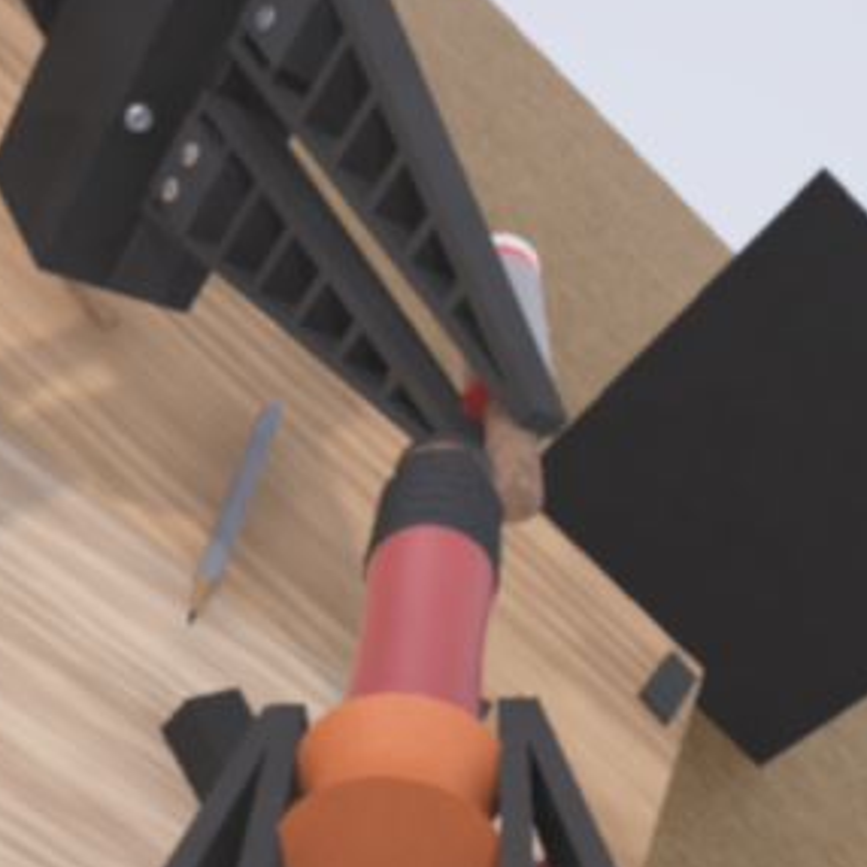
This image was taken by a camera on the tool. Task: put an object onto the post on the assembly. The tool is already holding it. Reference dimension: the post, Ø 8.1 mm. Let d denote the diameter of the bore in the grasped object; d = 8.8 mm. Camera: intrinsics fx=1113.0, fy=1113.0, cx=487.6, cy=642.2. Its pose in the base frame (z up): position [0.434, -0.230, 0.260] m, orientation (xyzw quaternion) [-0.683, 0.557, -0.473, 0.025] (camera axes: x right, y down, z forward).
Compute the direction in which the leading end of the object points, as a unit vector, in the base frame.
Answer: [0.97, -0.21, -0.11]
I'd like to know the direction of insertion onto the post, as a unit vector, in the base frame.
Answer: [0.98, -0.16, -0.12]
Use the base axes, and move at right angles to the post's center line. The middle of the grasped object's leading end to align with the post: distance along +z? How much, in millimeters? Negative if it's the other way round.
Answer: 0.8
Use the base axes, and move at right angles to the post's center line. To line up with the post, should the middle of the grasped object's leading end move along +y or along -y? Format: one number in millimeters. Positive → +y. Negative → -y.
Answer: -11.6
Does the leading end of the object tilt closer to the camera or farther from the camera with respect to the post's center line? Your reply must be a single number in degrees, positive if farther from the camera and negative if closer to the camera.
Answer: 1
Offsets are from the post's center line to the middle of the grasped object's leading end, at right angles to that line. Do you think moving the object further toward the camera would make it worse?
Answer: Yes
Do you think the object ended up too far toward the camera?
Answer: Yes
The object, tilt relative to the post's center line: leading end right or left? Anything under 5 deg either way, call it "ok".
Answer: ok
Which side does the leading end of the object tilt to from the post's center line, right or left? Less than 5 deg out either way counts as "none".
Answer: none
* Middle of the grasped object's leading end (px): [445, 479]
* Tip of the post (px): [515, 502]
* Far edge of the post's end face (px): [515, 519]
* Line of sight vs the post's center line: 29 deg
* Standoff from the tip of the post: 5.5 mm
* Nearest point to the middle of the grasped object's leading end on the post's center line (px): [516, 522]
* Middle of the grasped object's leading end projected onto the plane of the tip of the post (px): [446, 460]
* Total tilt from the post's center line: 3 deg
